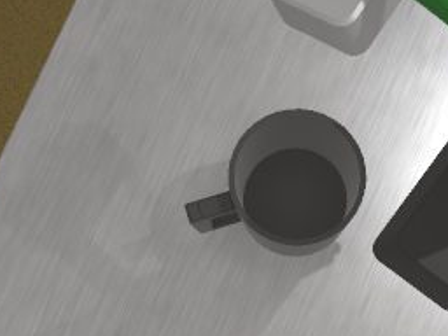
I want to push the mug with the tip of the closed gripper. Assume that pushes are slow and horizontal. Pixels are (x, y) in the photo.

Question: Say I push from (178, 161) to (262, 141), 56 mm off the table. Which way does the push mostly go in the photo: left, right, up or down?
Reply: right

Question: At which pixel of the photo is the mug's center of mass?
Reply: (286, 194)

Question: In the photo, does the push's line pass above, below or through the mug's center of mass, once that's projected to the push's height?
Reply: Above it

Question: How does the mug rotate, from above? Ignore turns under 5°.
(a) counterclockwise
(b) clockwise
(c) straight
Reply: b
